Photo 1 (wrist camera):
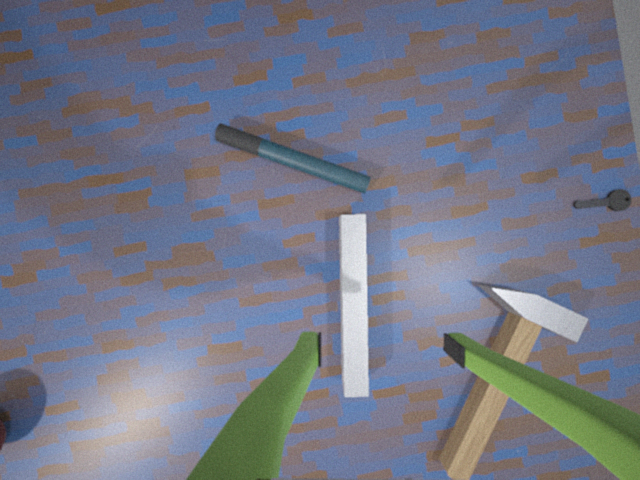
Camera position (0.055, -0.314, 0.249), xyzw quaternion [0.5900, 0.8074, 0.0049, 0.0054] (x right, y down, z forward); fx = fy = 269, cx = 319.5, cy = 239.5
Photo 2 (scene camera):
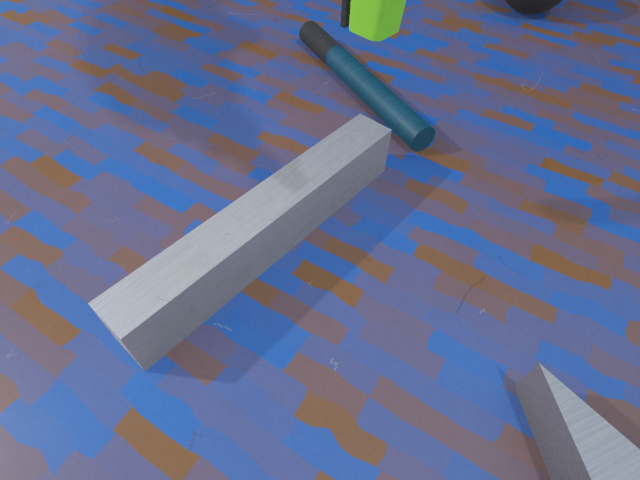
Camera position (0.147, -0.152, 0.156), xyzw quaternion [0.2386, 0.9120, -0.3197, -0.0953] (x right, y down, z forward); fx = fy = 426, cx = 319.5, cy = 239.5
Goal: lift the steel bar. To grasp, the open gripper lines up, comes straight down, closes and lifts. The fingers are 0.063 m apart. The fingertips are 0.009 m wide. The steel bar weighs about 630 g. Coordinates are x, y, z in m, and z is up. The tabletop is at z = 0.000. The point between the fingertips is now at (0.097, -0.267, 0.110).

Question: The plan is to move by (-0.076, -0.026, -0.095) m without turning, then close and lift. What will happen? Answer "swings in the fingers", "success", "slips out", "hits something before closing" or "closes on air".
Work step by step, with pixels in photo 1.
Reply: Open fingertips: (319, 206) and (392, 206)
Their height above the table: 0.015 m
Way in: clear.
Between the pads: nothing. They close 0.003 m to the side of it.
Answer: closes on air
